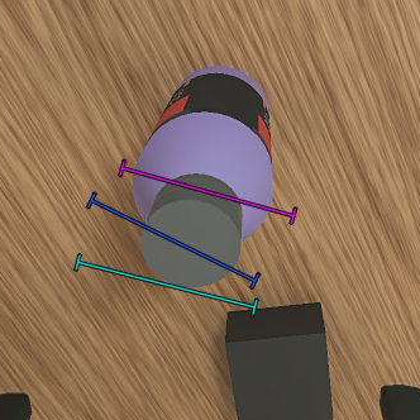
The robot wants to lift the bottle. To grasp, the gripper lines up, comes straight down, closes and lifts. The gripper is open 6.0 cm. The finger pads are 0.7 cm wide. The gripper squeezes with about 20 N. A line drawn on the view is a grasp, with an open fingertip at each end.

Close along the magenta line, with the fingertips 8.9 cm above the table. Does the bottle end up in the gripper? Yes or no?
Yes
